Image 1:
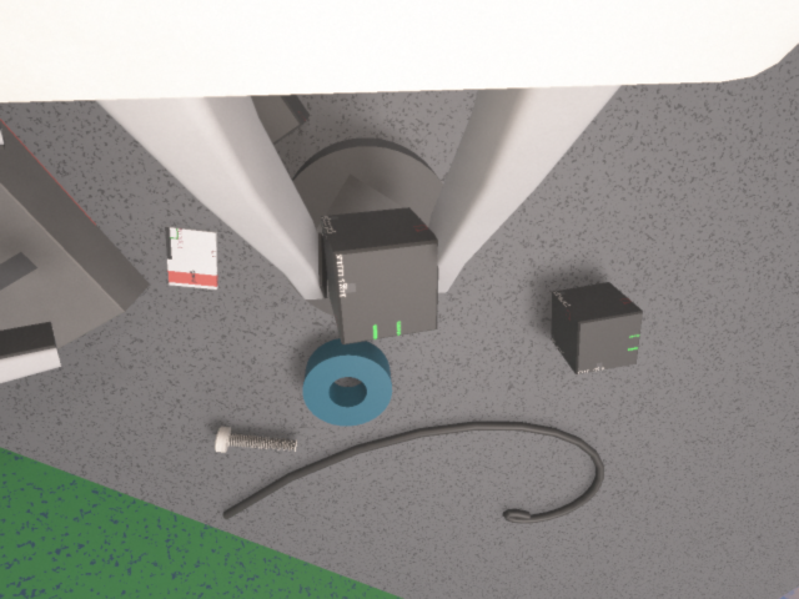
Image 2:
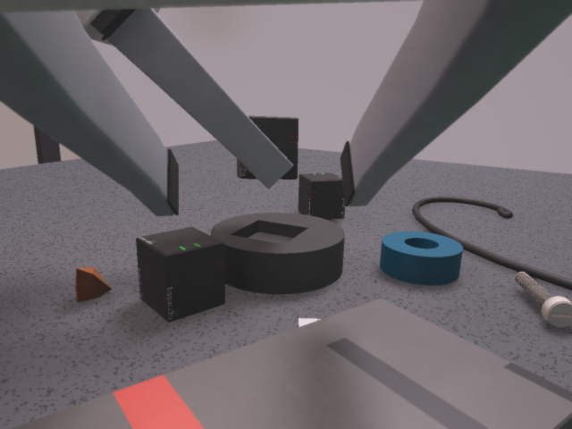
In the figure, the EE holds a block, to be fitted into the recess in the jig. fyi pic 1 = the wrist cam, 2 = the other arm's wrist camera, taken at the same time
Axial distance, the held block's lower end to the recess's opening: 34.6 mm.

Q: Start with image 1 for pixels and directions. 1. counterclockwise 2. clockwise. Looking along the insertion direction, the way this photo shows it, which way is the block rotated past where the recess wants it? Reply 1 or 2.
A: 1

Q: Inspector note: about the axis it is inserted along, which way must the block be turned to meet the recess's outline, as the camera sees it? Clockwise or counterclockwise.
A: clockwise

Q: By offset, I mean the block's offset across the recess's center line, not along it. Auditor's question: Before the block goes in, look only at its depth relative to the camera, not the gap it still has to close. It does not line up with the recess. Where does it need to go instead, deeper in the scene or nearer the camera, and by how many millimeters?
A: Deeper in the scene, 3.2 mm

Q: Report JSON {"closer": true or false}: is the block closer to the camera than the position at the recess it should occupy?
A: {"closer": true}

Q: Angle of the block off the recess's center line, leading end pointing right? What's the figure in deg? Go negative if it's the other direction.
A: -9.5

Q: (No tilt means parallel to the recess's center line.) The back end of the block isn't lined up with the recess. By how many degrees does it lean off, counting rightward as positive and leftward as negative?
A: +9.5°

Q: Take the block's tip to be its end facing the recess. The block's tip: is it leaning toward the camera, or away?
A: toward

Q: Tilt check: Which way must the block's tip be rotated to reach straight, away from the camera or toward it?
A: The tip must be rotated 1.5° away from the camera.
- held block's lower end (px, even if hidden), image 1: (367, 252)
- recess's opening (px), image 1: (364, 231)
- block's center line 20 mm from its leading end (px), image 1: (378, 273)
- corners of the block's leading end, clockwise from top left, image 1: (323, 217), (406, 209), (407, 283), (330, 293)
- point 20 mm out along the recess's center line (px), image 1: (365, 246)
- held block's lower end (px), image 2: (265, 178)
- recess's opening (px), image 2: (270, 231)
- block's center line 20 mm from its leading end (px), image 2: (266, 146)
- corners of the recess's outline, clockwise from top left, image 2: (229, 234), (258, 219), (308, 227), (284, 244)
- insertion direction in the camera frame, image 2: [-0.02, 0.96, 0.27]
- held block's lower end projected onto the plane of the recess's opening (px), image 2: (265, 230)
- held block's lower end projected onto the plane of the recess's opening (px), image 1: (365, 224)

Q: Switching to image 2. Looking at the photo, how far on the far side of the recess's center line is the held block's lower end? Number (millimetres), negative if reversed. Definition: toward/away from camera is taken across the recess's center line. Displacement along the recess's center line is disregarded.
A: 0.4

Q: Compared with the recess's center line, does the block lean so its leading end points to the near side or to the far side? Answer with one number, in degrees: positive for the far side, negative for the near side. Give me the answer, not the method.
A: -9.6

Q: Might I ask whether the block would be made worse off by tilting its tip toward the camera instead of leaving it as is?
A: Yes
